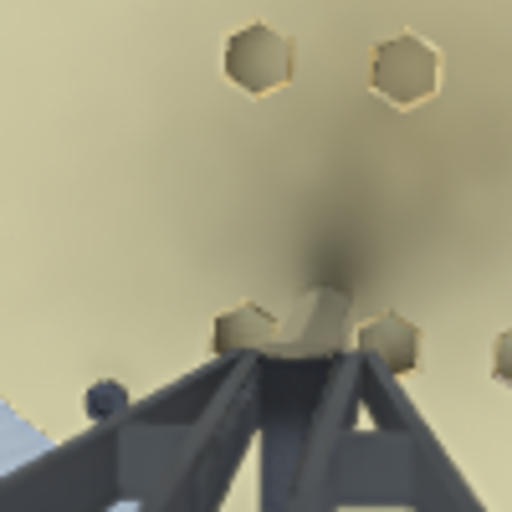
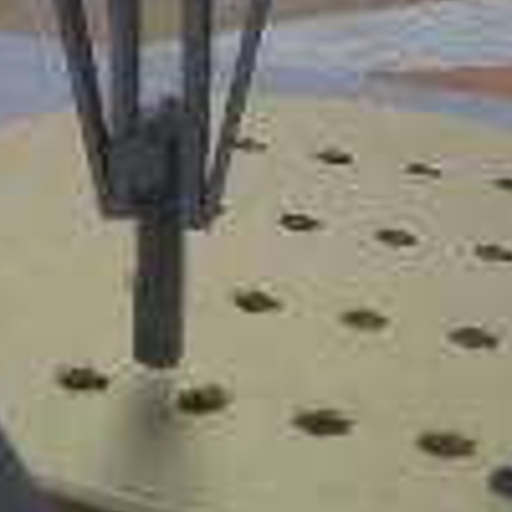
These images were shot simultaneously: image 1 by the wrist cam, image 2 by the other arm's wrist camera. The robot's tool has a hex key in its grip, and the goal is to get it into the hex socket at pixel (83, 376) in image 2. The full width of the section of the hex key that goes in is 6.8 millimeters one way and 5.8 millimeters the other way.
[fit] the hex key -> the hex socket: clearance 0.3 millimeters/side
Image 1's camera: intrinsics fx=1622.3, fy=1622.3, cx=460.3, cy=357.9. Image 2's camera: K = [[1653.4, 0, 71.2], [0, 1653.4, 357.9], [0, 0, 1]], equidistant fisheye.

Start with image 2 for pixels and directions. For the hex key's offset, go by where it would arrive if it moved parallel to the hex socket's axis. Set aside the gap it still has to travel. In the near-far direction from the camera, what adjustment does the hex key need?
Move it nearer the camera.
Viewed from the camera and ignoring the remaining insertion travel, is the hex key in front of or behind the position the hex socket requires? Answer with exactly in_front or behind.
behind
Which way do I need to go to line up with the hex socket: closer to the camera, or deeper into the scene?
Closer to the camera.
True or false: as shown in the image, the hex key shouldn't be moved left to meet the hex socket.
False
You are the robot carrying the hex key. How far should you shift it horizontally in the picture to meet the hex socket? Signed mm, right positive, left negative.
-10 mm
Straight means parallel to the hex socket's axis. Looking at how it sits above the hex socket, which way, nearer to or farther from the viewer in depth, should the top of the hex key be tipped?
Away from the viewer
